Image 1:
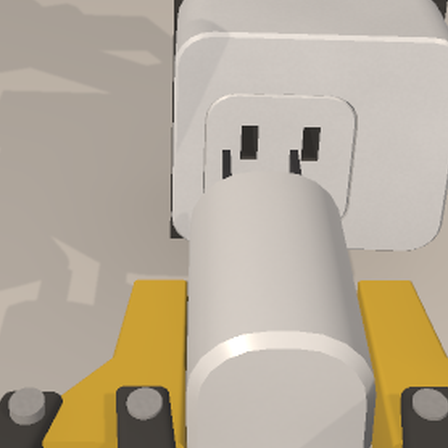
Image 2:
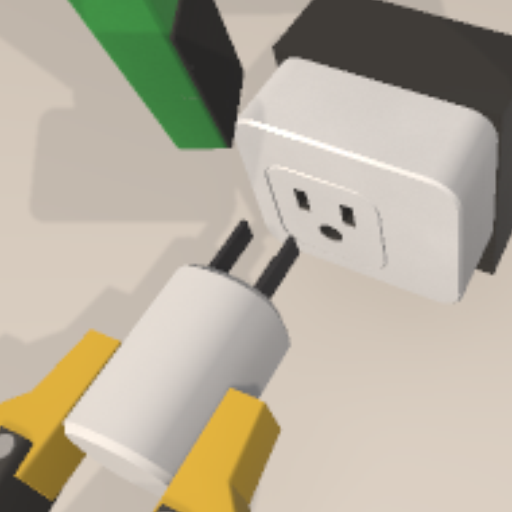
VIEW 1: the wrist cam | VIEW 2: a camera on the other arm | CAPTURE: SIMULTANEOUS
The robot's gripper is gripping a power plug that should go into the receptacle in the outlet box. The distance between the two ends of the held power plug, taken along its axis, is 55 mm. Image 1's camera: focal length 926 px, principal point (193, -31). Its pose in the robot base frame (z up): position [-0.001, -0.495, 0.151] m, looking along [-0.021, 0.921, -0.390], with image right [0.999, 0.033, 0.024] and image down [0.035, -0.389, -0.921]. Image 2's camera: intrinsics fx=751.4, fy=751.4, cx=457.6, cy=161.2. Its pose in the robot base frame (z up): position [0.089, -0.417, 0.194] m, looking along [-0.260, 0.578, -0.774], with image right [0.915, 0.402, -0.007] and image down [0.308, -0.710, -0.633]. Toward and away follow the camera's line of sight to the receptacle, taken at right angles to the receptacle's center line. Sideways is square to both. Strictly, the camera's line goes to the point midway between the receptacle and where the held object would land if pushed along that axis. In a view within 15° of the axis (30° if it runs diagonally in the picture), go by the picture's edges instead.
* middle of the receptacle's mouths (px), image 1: (278, 164)
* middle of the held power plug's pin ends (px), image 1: (259, 185)
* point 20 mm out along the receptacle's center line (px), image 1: (286, 225)
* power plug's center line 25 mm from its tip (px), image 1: (267, 274)
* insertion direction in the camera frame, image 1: [0.01, -0.39, 0.92]
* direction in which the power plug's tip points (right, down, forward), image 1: [0.01, -0.39, 0.92]
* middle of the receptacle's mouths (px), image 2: (327, 220)
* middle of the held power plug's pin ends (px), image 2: (276, 247)
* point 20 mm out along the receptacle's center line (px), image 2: (286, 284)
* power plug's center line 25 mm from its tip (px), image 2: (216, 337)
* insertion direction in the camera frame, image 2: [0.38, -0.72, 0.58]
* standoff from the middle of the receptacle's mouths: 14.3 mm
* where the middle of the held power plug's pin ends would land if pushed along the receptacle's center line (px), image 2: (306, 202)
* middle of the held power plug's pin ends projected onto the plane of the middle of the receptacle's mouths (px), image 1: (255, 143)
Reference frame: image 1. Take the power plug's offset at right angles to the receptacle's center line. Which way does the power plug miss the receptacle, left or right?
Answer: left
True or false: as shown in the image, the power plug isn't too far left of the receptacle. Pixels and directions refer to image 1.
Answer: False
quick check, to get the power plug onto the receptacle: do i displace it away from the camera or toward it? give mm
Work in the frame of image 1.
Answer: away from the camera, 5.7 mm
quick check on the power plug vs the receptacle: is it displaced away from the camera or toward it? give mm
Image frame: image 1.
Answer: toward the camera, 5.7 mm
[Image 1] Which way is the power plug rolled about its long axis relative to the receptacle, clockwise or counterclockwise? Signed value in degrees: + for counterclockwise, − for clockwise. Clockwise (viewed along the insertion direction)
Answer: +2
